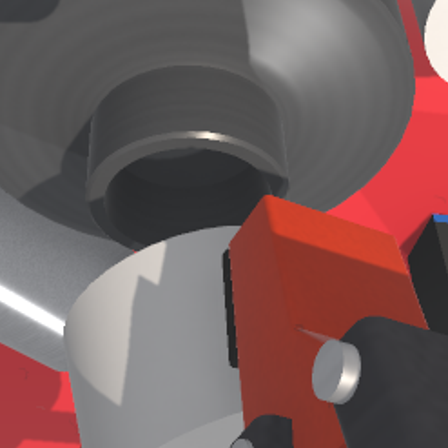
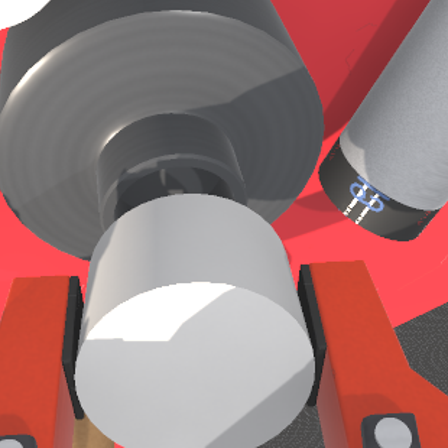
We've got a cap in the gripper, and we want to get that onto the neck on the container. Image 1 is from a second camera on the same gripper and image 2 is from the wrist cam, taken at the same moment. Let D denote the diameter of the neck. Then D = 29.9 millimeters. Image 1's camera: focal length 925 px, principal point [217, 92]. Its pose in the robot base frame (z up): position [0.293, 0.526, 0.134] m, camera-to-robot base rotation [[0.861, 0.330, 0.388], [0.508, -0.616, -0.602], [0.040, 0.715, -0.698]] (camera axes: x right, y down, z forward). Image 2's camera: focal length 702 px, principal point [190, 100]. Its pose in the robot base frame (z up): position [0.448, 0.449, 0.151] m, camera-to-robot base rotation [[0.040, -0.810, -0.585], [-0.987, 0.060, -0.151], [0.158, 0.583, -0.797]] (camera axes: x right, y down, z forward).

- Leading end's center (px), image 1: [197, 309]
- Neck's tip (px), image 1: [188, 203]
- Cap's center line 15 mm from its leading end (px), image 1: [228, 413]
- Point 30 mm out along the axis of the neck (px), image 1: [192, 398]
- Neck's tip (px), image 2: [175, 213]
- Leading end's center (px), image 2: [189, 278]
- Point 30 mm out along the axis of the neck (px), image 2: [200, 342]
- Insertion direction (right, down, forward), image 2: [-0.16, -0.58, 0.80]
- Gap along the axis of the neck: 17.3 mm
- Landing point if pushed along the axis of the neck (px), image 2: [175, 209]
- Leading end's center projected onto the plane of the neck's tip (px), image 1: [194, 205]
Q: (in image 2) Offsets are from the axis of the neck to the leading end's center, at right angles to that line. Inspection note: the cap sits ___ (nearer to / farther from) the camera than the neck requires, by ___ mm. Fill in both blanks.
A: Nearer to, 1.0 mm
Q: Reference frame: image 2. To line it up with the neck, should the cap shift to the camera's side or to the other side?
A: the other side
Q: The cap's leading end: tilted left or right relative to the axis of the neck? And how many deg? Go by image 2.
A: Right, 5 degrees
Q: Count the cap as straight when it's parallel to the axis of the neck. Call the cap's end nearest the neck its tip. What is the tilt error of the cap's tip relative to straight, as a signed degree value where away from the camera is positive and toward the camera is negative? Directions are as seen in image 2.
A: +12°
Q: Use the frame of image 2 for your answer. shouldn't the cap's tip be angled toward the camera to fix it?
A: yes
